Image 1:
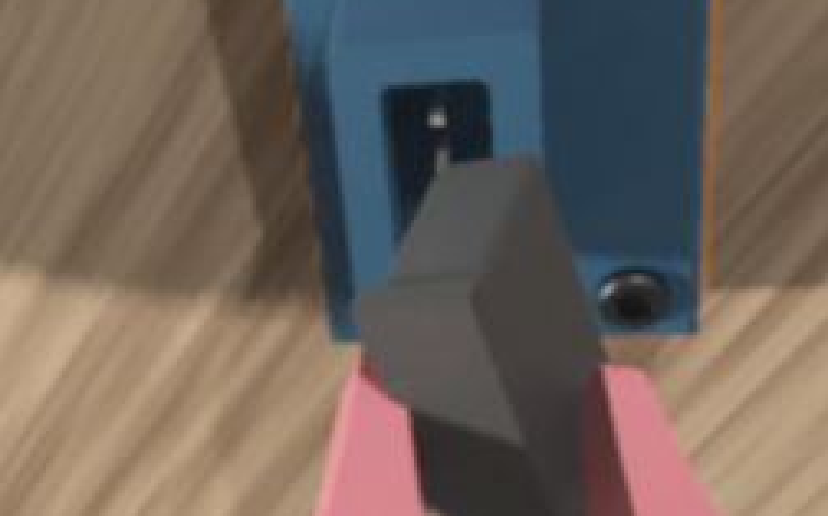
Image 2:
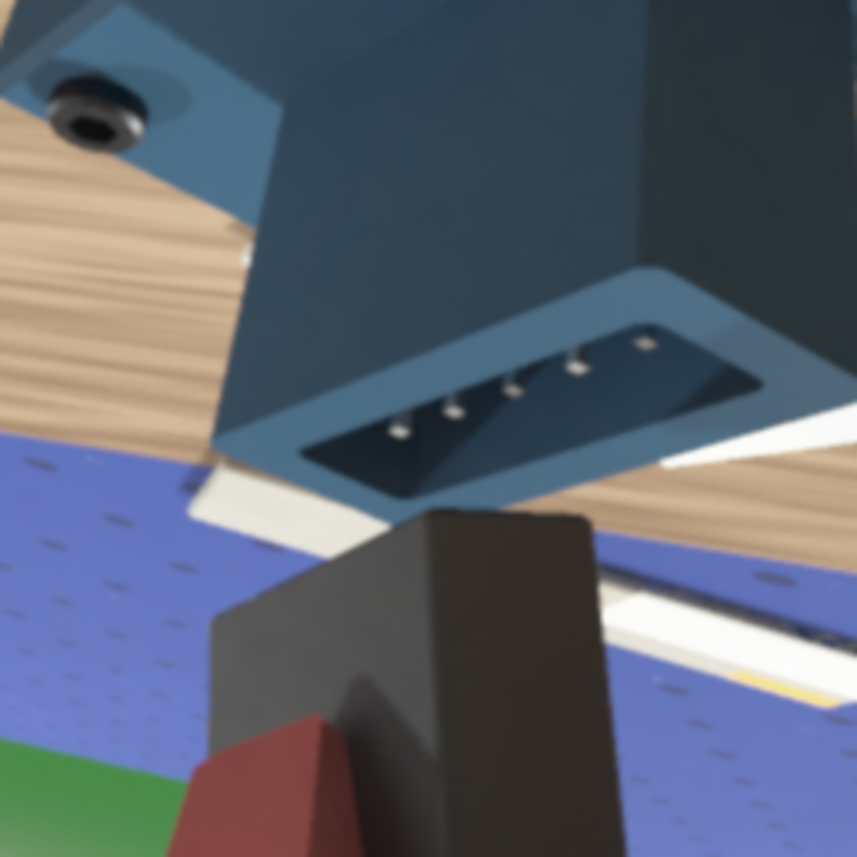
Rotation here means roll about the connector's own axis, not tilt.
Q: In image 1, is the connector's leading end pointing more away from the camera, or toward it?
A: away
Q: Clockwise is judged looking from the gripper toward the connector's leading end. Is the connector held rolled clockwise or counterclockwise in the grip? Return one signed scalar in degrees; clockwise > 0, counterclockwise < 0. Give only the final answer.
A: -33
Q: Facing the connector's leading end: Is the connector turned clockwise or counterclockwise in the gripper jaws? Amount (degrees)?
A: clockwise, 33°
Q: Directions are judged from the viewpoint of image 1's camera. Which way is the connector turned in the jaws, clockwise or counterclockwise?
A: counterclockwise
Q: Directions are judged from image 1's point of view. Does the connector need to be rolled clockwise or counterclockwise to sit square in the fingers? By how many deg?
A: clockwise, 33°
